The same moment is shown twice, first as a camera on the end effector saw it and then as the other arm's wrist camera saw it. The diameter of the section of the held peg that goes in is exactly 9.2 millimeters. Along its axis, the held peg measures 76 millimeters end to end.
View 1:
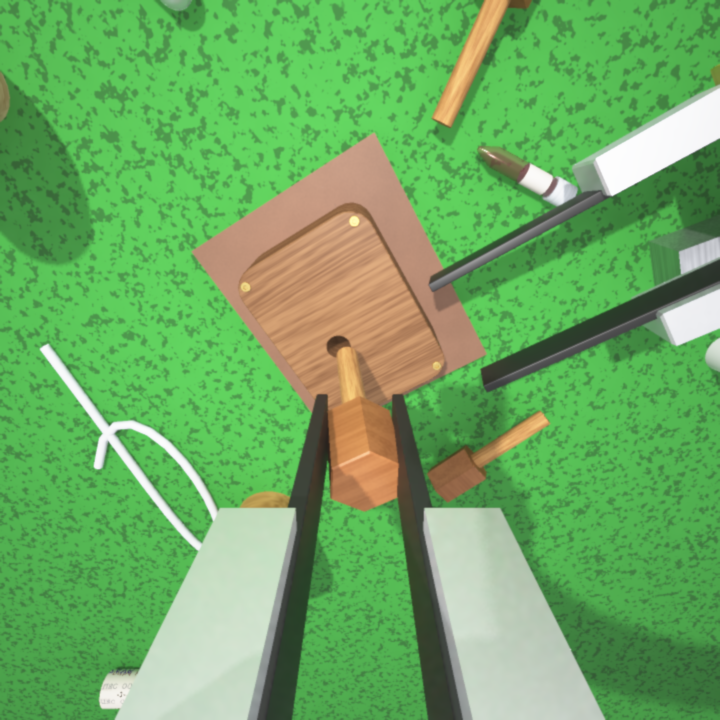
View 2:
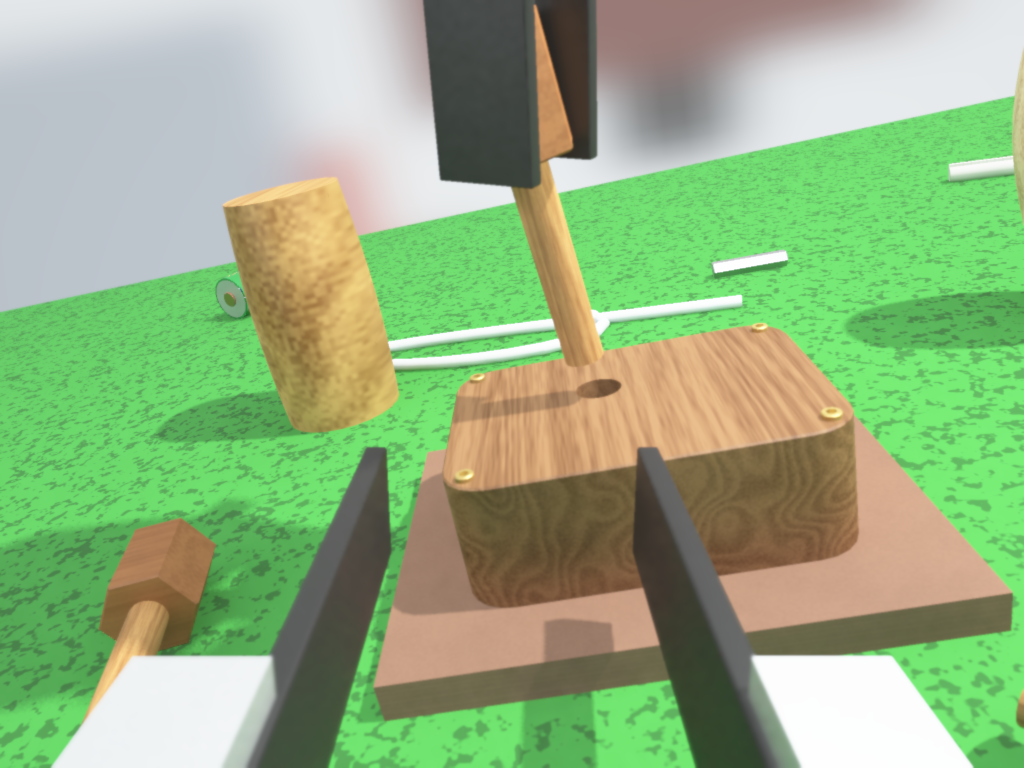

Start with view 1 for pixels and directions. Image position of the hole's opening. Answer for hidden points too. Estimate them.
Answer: (338, 346)
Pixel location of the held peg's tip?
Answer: (347, 356)
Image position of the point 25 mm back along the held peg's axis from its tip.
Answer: (351, 387)
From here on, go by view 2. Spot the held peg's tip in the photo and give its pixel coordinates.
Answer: (584, 357)
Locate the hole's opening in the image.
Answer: (598, 388)
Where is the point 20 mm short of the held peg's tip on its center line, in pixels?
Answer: (561, 279)
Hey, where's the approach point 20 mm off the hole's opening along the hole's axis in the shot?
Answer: (585, 310)
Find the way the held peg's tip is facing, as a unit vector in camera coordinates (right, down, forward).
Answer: [0.30, 0.86, 0.41]
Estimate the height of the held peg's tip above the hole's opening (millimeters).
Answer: 10.0 mm
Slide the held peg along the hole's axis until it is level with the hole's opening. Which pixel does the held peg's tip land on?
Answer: (591, 395)
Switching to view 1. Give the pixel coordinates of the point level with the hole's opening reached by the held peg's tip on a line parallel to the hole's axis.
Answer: (347, 346)
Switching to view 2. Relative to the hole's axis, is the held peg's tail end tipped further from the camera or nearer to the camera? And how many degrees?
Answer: nearer, 3 deg
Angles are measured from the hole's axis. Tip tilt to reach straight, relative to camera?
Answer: 3° toward the camera.
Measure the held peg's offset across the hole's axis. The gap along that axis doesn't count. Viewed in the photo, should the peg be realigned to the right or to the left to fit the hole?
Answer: Right
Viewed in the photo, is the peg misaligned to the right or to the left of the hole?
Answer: Left
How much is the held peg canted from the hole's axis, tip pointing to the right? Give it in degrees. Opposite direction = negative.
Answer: 6
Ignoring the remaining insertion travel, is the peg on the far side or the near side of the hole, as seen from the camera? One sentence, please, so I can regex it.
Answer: It is on the near side.
